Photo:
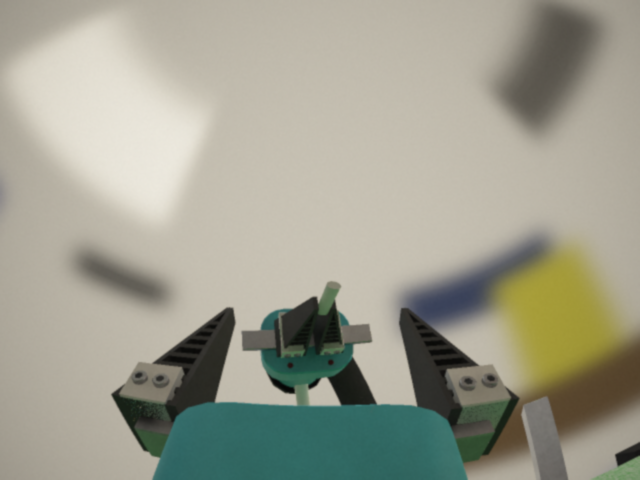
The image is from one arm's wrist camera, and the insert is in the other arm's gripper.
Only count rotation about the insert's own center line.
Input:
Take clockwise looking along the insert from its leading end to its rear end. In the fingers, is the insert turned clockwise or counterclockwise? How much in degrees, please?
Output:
clockwise, 15 degrees
